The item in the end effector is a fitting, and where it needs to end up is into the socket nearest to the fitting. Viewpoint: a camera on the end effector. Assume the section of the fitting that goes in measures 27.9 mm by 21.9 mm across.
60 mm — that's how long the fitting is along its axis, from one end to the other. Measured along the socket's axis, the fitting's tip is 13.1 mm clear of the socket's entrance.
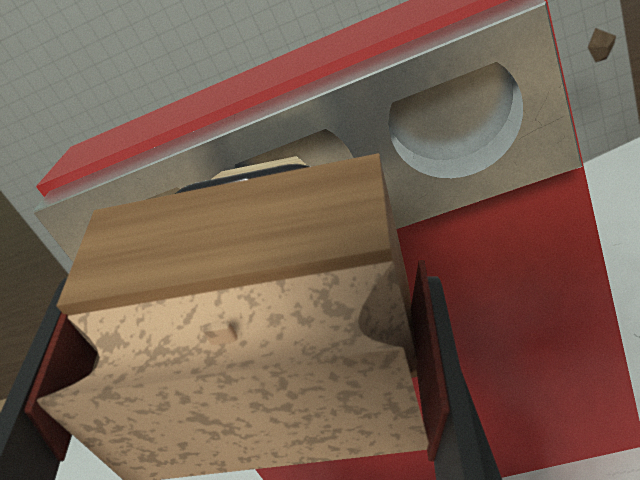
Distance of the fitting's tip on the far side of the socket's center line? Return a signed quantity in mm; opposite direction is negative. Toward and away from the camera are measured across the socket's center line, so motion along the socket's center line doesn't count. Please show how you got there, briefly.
Tip at [266, 184], socket at [295, 179]
Gap along the axis ≈ 13.1 mm
Pushed straight in, it lands at [272, 158]
Its miss has a component of 15.6 px toward the camera
Scale that way ≈ 3.6 px/mm
Offset = 15.6 / 3.6 = 4.3 mm
So: -4.3

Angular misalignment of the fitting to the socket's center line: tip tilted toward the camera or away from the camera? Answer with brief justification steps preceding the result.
If it were straight, the fitting would be seen about 29° from end-on
It's seen about 40° from end-on
Its tail end leans 40 - 29 = 11° away from the camera, so its tip points toward the camera
So: toward

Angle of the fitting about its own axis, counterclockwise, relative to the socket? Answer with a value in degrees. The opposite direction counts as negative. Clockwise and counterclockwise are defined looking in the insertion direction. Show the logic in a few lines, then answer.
Across its tip, its midline runs from [223, 192] to [311, 175]
Matched to the socket, that would run from [226, 198] to [308, 169]
So it's rolled about 10° clockwise
So: -10

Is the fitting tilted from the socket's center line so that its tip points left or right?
left

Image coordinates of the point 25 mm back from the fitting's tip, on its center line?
[259, 265]
